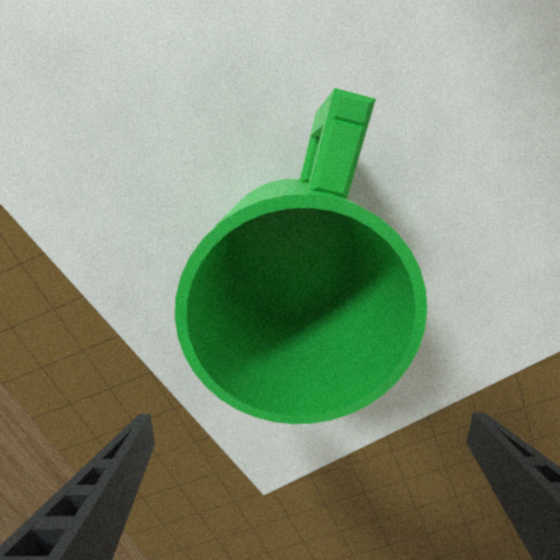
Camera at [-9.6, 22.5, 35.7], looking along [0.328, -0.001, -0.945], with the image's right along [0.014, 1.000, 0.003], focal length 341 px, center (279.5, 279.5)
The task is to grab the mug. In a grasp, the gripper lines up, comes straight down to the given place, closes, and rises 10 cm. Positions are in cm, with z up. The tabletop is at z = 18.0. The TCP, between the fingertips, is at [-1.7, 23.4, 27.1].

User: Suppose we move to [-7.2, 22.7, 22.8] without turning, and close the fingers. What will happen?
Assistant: It's held firmly, and lifts cleanly.

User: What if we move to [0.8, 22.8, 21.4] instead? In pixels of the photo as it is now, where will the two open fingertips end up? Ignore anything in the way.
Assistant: [187, 384] and [388, 383]

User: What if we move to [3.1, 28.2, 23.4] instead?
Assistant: [298, 451] and [512, 450]

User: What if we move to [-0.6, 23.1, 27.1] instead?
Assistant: [146, 454] and [453, 453]

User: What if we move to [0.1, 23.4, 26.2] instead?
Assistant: [169, 450] and [448, 449]

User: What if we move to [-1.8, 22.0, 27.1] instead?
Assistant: [106, 427] and [424, 426]
